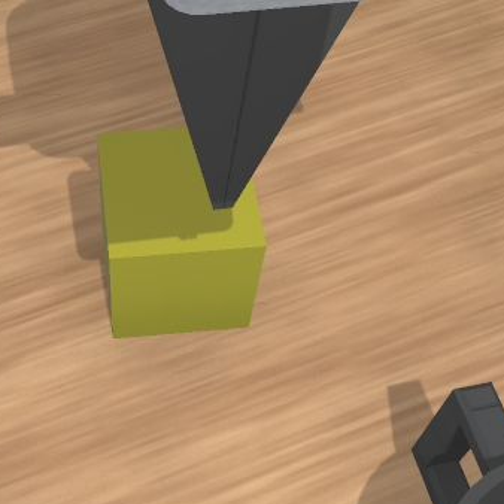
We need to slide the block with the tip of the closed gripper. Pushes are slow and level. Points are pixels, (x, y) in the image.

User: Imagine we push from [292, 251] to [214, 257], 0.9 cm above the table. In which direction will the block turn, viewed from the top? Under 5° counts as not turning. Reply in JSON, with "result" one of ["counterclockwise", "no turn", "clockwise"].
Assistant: {"result": "no turn"}
